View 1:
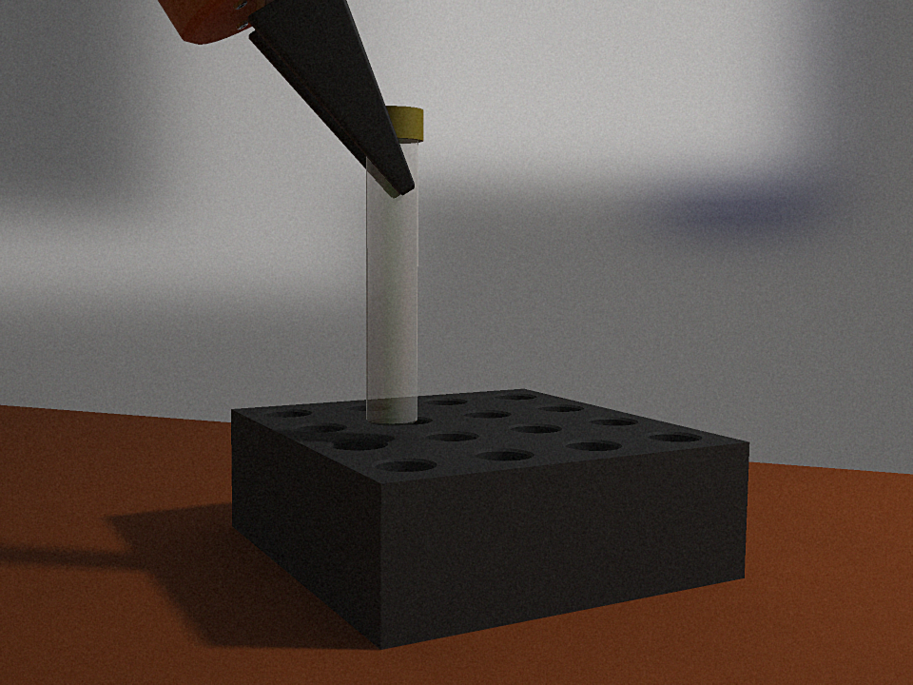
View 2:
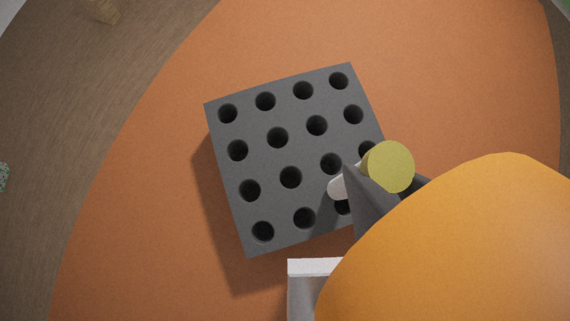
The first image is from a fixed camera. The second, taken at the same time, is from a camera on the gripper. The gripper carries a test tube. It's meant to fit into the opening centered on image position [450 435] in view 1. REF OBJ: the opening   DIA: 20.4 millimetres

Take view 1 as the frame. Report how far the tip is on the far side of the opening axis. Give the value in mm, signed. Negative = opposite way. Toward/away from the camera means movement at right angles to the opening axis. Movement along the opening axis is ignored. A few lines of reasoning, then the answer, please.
View 1: tip at [391, 421], opening at [450, 435]
View 2: tip at [337, 189], opening at [331, 164]
Let g be the gap along the axis, d the offset away from view 1's camera, and s the offset to the right in view 1
s ≈ -22.8 mm
In view 1 it looks 5.2 mm out along the axis: 0.98 g + 0.19 d + 0.01 s = 5.2
In view 2 it looks 19.7 mm across the axis (down is positive): -0.79 d - 0.61 s = 19.7
Solving: g = 7.0 mm, d = -7.3 mm
=> -7.3

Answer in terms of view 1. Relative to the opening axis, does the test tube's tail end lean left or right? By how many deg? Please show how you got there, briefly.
Tip at [391, 421]
50 mm back along its center line: [391, 291]
If it were straight, that would be at [392, 291]
The difference has a component of 0.3 px left
At about 2.65 px/mm, that's 0.3 / 2.65 = 0.1 mm
Its tail end leans asin(0.1 / 50) = 0° that way
=> 0°
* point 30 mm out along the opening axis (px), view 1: [451, 359]
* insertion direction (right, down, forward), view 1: [-0.01, 1.00, 0.10]
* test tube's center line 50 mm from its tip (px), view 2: [352, 183]
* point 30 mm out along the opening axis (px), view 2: [337, 157]
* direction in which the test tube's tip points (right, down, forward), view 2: [0.00, 0.19, 0.98]
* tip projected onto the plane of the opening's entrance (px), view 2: [335, 189]
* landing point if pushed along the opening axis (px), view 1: [391, 439]

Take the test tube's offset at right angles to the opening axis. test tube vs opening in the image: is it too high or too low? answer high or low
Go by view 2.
low

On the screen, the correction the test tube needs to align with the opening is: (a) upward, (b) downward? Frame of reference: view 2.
(a) upward
